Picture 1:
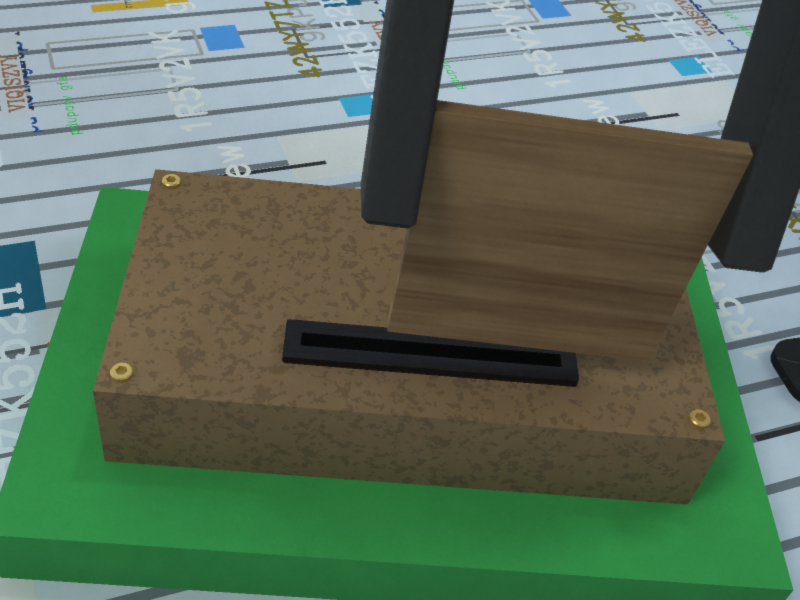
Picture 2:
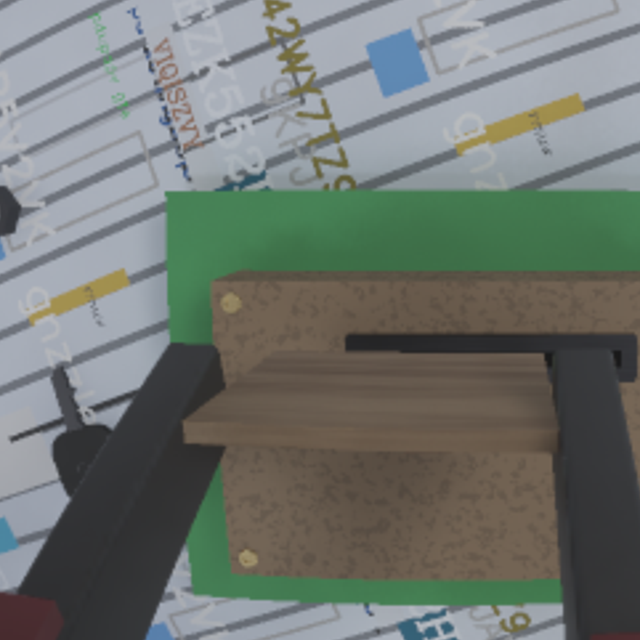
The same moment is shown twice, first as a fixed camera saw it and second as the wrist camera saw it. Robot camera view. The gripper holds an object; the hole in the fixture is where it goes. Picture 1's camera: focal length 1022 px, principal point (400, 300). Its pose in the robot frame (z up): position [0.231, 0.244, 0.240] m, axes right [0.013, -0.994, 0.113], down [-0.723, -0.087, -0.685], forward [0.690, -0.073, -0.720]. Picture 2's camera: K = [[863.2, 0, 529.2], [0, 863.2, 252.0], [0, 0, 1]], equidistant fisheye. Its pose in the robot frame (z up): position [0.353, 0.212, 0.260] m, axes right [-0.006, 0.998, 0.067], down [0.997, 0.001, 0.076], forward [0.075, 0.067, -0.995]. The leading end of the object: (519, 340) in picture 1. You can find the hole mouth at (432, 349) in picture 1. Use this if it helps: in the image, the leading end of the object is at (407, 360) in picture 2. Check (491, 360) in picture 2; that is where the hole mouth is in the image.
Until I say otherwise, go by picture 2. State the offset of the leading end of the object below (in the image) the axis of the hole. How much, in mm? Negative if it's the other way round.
-1.5

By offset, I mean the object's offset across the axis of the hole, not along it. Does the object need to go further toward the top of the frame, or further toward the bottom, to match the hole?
Further toward the bottom

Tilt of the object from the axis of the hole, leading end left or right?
Right

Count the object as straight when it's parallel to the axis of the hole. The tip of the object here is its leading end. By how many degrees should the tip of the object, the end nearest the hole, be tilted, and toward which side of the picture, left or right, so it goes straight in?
2° to the left

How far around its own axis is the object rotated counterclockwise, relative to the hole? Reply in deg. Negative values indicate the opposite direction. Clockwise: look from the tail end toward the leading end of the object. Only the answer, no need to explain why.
0
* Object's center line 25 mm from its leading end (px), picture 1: (545, 267)
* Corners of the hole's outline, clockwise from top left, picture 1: (301, 332), (560, 354), (561, 367), (300, 345)
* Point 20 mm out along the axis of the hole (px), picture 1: (443, 294)
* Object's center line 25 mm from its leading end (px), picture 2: (394, 385)
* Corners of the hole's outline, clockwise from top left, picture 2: (360, 351), (621, 350), (621, 367), (361, 368)
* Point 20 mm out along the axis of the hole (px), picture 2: (493, 377)
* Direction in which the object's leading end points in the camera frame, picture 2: [-0.02, -0.08, 1.00]
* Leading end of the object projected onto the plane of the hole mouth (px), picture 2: (410, 354)
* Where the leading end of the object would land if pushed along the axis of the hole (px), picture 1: (513, 361)

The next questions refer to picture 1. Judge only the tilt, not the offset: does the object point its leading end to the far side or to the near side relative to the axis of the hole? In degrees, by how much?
1° to the near side
